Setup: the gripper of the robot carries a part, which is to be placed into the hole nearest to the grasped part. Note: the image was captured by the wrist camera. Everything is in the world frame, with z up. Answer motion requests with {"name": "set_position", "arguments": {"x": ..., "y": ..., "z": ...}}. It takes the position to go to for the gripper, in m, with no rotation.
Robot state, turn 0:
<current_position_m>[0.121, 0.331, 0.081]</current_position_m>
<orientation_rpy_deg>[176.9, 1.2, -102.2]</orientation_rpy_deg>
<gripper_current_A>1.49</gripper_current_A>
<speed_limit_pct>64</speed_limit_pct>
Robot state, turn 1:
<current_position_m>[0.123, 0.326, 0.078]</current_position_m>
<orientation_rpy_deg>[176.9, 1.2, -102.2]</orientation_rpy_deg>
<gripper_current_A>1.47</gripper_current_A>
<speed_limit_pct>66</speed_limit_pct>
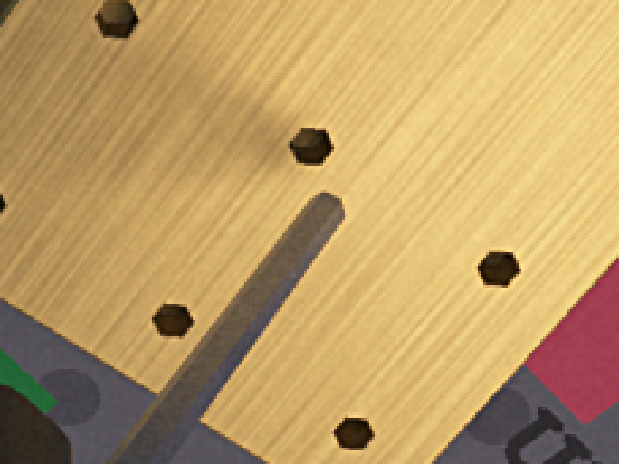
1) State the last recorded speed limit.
66%

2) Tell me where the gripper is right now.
[0.123, 0.326, 0.078]

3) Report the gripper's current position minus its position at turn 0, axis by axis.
[0.002, -0.005, -0.003]
